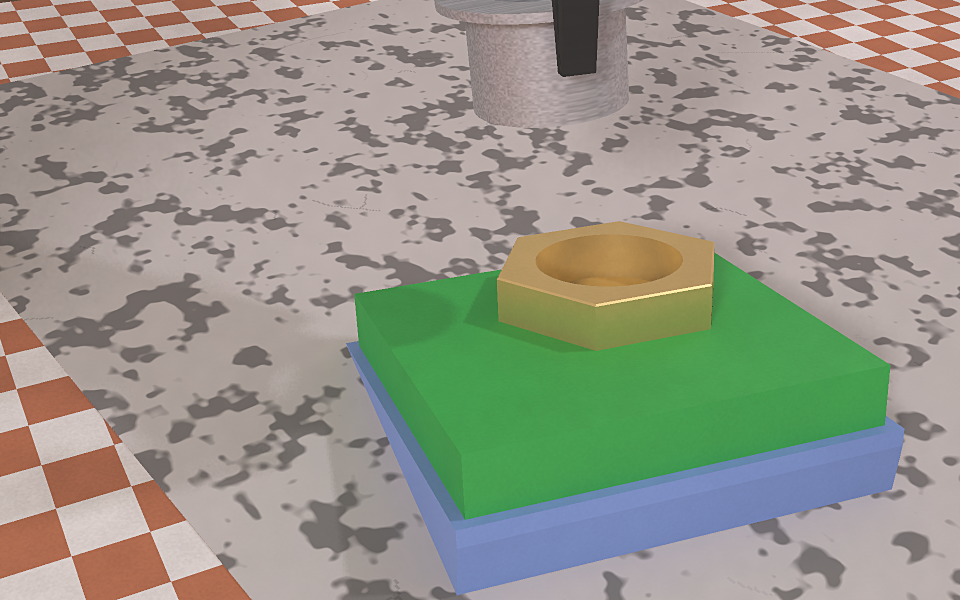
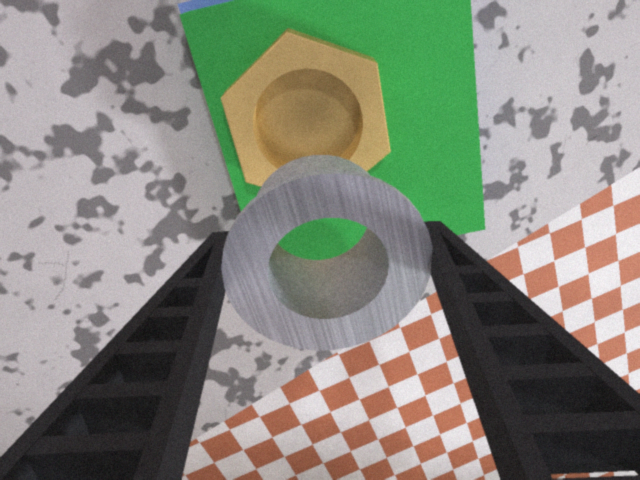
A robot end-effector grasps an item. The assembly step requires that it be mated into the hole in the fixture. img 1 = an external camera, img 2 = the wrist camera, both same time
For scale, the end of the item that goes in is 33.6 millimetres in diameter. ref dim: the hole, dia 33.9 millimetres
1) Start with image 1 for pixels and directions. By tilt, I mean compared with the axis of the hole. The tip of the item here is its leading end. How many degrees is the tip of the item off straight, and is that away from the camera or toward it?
4.1°, away from the camera
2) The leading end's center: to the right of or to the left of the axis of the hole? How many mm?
Left, 12 mm
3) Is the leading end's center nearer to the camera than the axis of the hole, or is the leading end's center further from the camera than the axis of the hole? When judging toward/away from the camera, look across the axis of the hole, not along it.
Nearer
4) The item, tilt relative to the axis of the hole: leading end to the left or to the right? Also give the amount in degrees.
Right, 2.5°
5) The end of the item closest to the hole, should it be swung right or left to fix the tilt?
It should be swung left.
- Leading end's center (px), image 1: (551, 102)
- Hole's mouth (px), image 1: (608, 259)
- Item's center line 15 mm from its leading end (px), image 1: (546, 33)
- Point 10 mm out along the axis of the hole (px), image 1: (608, 217)
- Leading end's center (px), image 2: (319, 217)
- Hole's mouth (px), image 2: (308, 126)
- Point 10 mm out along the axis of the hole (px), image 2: (308, 135)
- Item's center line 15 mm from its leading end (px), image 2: (324, 247)
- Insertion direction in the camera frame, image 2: [-0.02, -0.48, 0.88]
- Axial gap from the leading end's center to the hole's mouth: 38 mm
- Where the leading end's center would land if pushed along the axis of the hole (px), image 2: (316, 166)
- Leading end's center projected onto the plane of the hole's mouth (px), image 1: (555, 267)
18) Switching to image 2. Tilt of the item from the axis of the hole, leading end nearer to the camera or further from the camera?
Nearer
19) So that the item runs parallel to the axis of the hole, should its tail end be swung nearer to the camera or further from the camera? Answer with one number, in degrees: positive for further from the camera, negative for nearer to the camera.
-3.3
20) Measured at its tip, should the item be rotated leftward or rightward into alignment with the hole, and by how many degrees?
Rightward, 3.4°
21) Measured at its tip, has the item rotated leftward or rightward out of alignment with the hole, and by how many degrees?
Leftward, 3.4°
